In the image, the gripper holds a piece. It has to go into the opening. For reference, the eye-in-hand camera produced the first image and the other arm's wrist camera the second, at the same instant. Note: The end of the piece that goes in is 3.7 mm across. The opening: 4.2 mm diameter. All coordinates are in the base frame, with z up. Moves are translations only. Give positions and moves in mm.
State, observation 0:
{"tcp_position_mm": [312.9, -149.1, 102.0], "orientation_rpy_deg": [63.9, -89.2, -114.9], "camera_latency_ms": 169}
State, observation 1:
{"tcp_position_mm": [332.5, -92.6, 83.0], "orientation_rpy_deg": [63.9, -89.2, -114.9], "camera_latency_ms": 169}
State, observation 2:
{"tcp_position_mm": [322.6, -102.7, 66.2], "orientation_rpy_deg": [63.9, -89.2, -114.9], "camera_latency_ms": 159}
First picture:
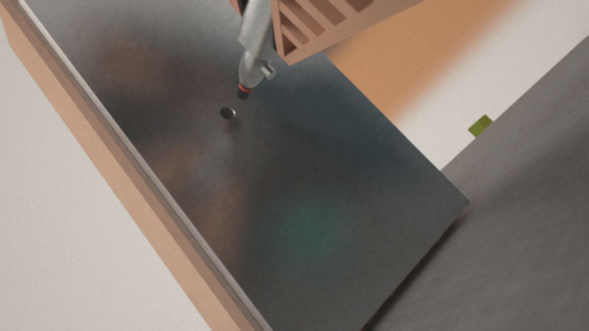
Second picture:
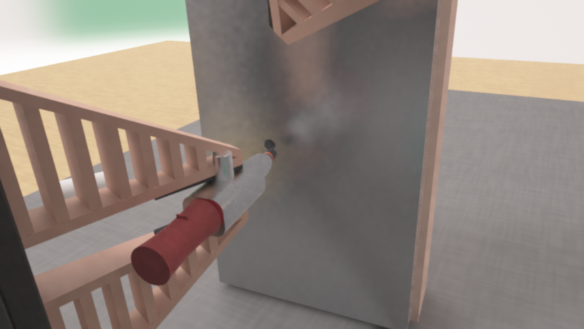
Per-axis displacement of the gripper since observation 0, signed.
[9.7, 46.4, -35.8]

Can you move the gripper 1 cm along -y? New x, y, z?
[322.6, -112.7, 66.2]
